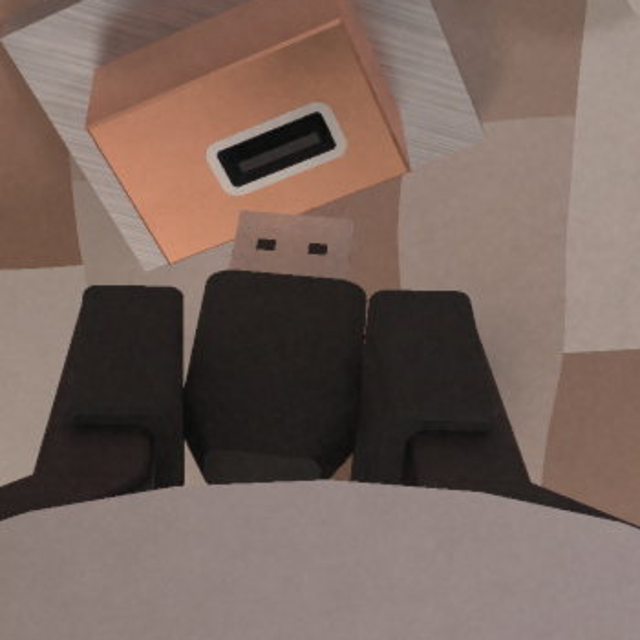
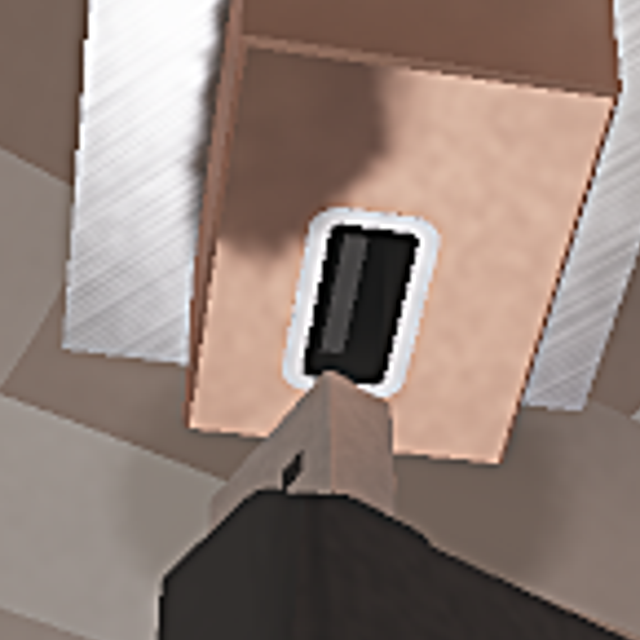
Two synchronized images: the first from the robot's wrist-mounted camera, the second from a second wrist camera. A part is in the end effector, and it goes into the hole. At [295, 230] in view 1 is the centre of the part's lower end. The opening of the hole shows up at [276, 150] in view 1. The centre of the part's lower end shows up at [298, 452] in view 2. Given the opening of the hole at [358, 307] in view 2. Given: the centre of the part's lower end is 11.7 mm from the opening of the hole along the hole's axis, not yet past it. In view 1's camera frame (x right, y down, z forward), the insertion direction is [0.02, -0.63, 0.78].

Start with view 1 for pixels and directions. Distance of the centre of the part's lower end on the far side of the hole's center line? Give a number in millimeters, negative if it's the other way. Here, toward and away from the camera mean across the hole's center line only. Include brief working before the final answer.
View 1: tip at [295, 230], hole at [276, 150]
View 2: tip at [298, 452], hole at [358, 307]
Let g be the gap along the axis, d the offset away from view 1's camera, and s the offset to the right in view 1
s ≈ 1.7 mm
In view 1 it looks 8.5 mm out along the axis: 0.52 g + 0.86 d - 0.01 s = 8.5
In view 2 it looks 8.1 mm out along the axis: 0.7 g - 0.36 d + 0.62 s = 8.1
Solving: g = 11.6 mm, d = 2.9 mm
Answer: +2.9
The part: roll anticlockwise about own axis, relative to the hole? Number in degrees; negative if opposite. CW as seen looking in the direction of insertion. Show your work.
Across its tip, its midline runs from [239, 225] to [352, 235]
Matched to the hole, that would run from [244, 245] to [348, 214]
So it's rolled about 26° clockwise
Answer: -26
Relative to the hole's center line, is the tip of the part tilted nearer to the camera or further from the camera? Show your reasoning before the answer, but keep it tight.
If it were straight, the part would be seen about 34° from end-on
It's seen about 38° from end-on
Its tail end leans 38 - 34 = 4° further from the camera, so its tip points nearer to the camera
Answer: nearer
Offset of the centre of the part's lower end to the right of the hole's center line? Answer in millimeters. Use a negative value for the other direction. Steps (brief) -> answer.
Tip at [295, 230], hole at [276, 150]
Gap along the axis ≈ 11.7 mm
Pushed straight in, it lands at [292, 171]
Its miss has a component of 14.8 px to the right
Scale that way ≈ 8.92 px/mm
Offset = 14.8 / 8.92 = 1.7 mm
Answer: +1.7
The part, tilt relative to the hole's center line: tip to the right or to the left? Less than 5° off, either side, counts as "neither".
right
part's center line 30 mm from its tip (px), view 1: [267, 433]
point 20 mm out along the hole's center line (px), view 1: [280, 253]
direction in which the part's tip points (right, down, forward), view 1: [0.13, -0.67, 0.73]
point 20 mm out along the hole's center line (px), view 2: [358, 566]
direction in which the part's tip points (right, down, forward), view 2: [-0.04, -0.72, 0.69]
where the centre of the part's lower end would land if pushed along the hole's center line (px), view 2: [302, 306]
